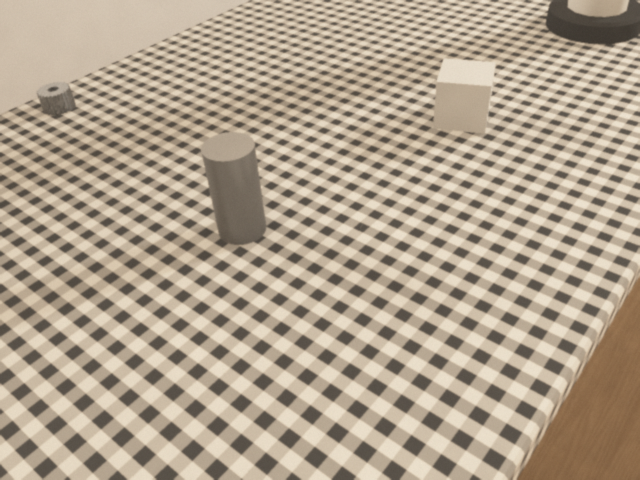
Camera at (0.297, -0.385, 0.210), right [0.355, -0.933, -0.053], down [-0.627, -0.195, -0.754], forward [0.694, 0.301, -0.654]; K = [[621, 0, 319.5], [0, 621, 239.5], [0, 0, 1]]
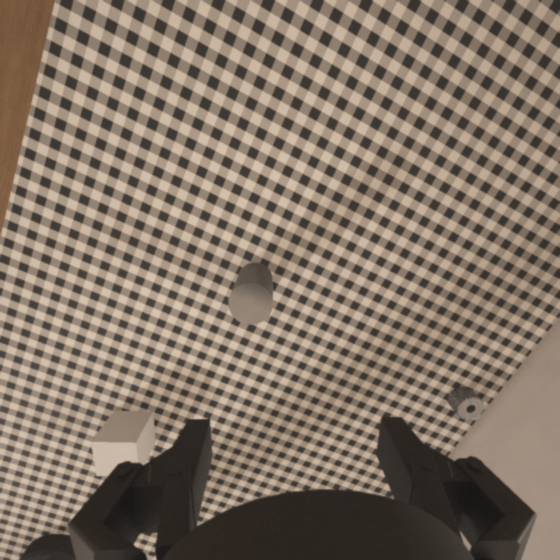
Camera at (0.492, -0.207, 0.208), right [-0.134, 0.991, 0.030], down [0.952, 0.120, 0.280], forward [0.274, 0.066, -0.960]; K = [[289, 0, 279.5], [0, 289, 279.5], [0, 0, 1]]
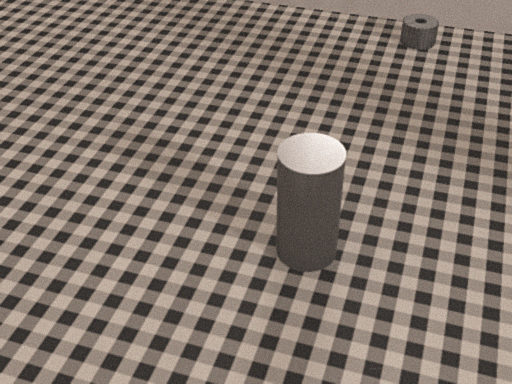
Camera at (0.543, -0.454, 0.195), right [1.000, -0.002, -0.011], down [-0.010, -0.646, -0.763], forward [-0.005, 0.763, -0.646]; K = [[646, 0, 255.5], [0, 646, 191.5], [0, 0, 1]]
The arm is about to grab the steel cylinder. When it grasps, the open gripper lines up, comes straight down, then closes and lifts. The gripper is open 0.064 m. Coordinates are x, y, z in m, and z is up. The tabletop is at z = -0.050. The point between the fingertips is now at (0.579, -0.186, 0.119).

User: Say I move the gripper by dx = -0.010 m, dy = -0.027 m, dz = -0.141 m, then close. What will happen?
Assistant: It's held firmly, and lifts cleanly.

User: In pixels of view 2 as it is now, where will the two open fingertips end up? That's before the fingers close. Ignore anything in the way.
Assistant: (213, 289) and (290, 289)
